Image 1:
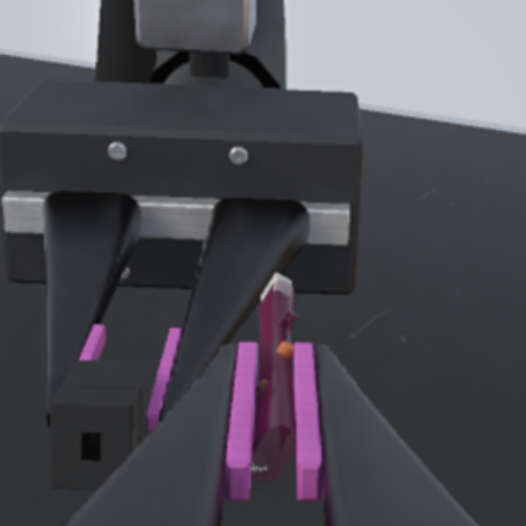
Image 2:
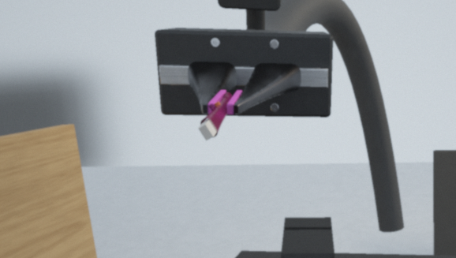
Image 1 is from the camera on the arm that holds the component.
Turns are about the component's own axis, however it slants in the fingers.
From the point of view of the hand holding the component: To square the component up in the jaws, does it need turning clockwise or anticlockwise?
Anticlockwise
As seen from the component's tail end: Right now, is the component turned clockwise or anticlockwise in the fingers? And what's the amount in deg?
Clockwise, 30 degrees
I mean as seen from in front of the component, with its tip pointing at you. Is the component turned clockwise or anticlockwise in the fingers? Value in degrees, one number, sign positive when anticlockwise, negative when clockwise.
30
